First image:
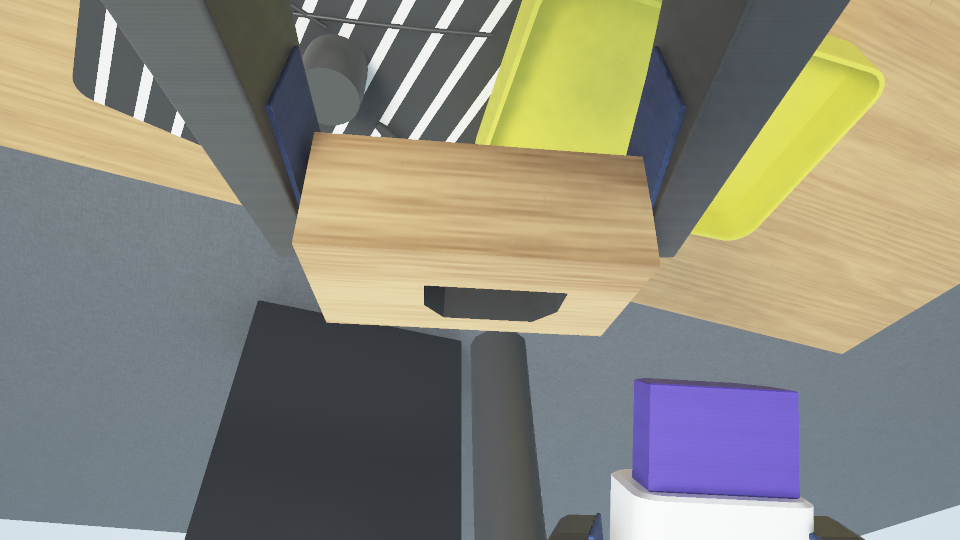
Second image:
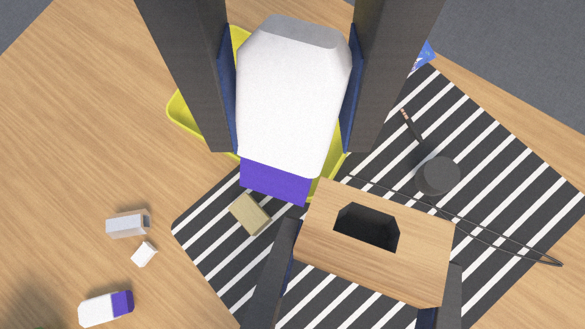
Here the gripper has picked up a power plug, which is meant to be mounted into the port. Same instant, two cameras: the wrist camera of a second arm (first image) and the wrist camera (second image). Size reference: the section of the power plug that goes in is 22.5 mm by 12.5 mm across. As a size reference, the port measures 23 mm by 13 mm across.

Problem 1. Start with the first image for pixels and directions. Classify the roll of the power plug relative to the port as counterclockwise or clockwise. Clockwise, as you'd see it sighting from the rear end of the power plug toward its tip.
Counterclockwise
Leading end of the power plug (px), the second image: [277, 183]
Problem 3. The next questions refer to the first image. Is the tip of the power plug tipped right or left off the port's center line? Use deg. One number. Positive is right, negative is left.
6
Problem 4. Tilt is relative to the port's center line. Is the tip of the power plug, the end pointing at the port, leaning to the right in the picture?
Yes
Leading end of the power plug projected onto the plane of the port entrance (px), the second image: [278, 196]
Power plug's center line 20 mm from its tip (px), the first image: [705, 513]
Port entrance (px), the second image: [368, 224]
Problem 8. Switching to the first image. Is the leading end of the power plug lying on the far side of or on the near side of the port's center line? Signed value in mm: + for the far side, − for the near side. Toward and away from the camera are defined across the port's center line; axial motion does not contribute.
8.8
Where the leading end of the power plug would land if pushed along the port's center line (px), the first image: [693, 312]
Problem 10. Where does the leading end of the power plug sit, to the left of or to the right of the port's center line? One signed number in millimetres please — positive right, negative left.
33.4
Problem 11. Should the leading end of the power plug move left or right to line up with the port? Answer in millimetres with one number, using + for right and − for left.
-33.4
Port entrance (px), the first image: [492, 305]
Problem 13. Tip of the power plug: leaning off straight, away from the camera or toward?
Toward
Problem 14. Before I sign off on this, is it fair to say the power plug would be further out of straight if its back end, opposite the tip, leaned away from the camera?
Yes
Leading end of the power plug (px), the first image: [705, 383]
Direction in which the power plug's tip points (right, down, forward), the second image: [-0.14, 0.70, 0.70]
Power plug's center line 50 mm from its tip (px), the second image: [299, 44]
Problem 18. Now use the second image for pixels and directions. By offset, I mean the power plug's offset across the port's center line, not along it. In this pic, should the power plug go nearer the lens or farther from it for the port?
Nearer
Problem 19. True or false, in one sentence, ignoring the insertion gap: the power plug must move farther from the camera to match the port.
False, it must not move farther from the camera.
